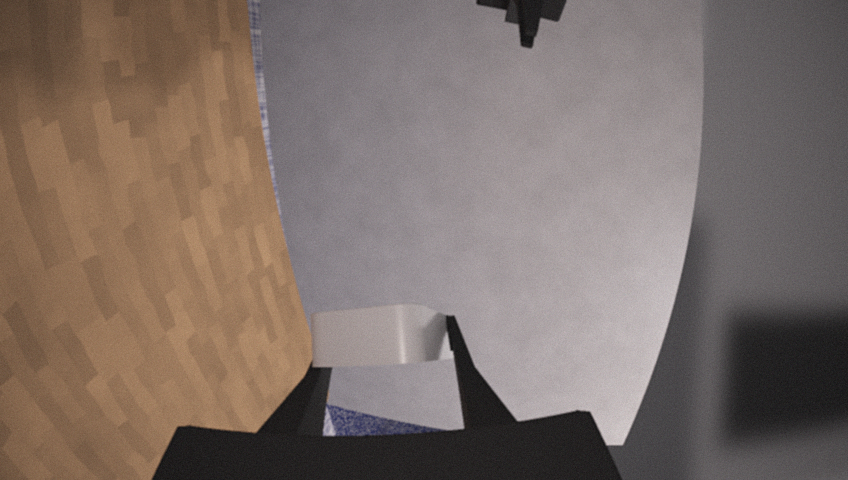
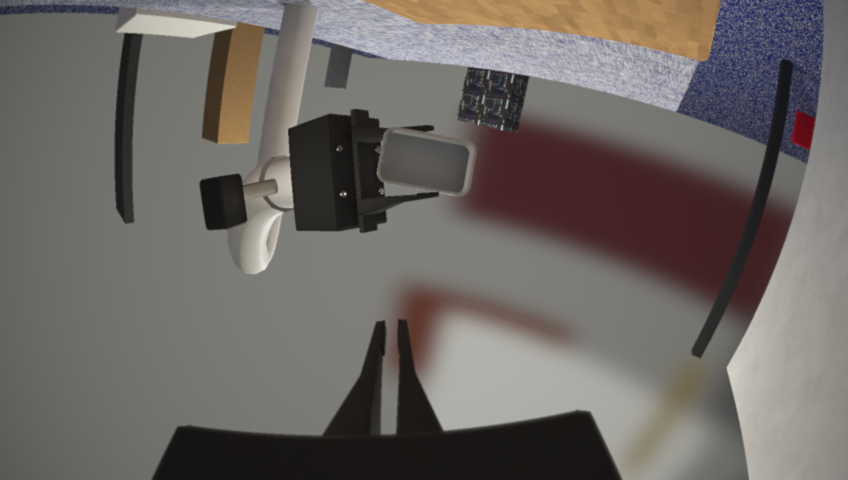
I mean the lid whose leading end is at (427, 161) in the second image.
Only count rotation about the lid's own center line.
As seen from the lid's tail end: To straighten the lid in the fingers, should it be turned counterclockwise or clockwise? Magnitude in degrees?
clockwise, 14 degrees
